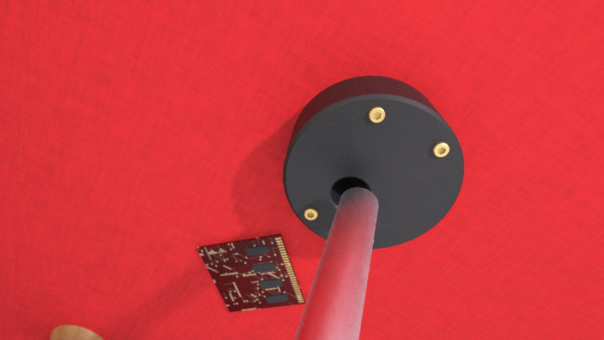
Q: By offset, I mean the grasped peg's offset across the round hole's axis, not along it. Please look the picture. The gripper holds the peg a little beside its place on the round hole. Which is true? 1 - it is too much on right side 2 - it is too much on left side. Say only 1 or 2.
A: 1
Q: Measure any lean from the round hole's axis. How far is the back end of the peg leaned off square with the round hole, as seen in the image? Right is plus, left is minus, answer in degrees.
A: -11.1°
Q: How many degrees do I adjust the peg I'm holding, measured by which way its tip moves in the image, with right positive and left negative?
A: -11.1°
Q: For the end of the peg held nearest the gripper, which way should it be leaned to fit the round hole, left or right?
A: right
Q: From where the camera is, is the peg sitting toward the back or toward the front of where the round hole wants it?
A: front
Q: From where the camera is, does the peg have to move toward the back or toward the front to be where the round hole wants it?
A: back
